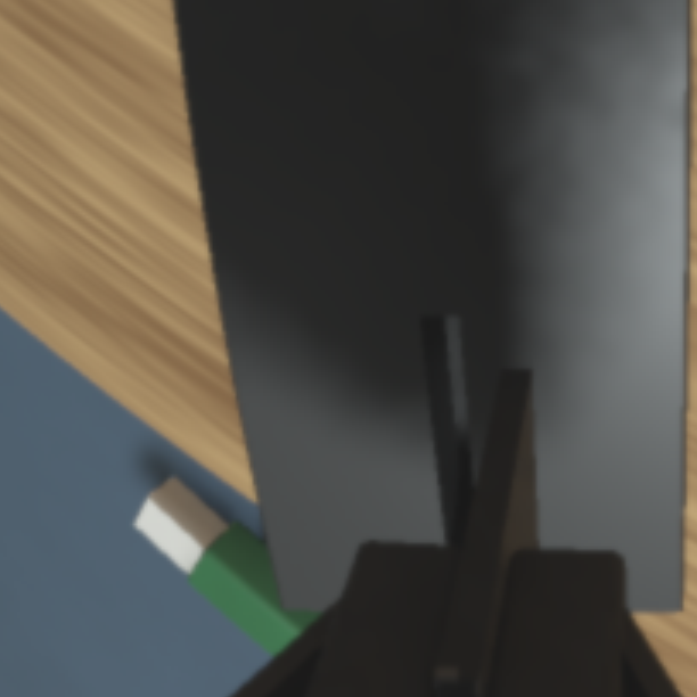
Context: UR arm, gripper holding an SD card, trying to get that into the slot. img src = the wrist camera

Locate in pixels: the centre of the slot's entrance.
[452, 450]
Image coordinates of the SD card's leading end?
[523, 511]
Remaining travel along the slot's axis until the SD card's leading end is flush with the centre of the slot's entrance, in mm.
6.8 mm
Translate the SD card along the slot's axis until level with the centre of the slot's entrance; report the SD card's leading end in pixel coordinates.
[526, 453]
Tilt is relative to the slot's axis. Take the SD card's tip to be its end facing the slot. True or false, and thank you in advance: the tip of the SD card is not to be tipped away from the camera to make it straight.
True
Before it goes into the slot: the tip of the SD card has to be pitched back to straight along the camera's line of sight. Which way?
Toward the lens
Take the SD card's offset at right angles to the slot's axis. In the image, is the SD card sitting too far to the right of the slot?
Yes
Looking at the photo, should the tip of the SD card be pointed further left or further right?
It should be pointed further left.
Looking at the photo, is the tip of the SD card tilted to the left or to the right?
To the right.
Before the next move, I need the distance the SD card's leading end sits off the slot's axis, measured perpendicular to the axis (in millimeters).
5.7 mm
